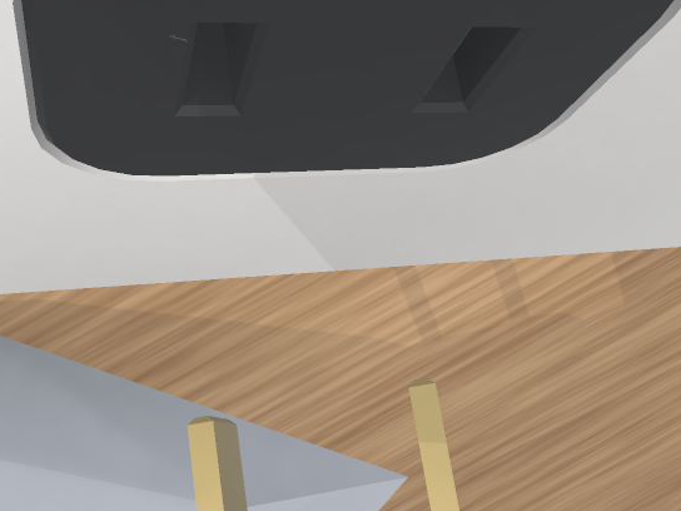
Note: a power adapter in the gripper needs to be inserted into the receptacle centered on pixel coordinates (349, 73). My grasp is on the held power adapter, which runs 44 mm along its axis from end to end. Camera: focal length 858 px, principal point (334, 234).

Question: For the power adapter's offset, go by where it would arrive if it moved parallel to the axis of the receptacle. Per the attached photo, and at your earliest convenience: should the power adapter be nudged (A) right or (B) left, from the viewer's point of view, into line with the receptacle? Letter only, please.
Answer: A
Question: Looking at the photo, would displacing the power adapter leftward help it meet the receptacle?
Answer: No
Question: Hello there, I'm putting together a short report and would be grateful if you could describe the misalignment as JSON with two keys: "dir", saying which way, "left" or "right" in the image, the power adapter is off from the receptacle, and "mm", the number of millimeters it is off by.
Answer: {"dir": "left", "mm": 4.5}
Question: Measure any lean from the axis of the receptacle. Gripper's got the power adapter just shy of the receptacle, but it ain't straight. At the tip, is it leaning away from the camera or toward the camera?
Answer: Toward
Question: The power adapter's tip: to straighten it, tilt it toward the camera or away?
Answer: Away, by 3.9°.
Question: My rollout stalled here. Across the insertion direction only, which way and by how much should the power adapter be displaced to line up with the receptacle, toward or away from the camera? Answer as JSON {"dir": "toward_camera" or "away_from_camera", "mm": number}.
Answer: {"dir": "toward_camera", "mm": 15.0}
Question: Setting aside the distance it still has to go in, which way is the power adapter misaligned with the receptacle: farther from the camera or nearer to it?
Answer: Farther
